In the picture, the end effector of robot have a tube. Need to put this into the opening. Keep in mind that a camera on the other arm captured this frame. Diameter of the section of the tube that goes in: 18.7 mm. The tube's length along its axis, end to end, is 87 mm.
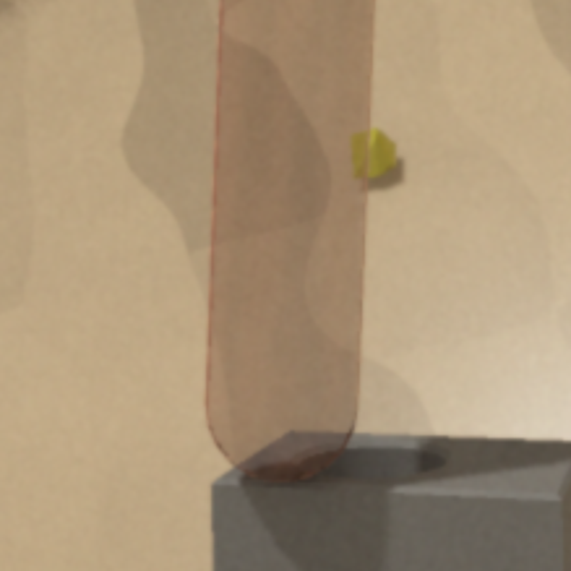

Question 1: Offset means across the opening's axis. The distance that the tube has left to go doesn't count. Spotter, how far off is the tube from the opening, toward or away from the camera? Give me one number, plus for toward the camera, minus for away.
+10 mm
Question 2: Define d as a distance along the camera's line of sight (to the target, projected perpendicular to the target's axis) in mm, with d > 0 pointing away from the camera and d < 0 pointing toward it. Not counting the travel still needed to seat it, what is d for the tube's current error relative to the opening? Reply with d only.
-10
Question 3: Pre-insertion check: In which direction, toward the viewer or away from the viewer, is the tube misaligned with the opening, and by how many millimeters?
Toward the viewer, 10 mm
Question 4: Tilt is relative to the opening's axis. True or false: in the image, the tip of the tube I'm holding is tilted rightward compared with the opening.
False
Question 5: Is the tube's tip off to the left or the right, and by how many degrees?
The left, 4°
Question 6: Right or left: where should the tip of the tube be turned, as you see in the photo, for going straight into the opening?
right
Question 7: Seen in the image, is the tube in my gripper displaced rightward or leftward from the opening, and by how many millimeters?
Leftward, 12 mm
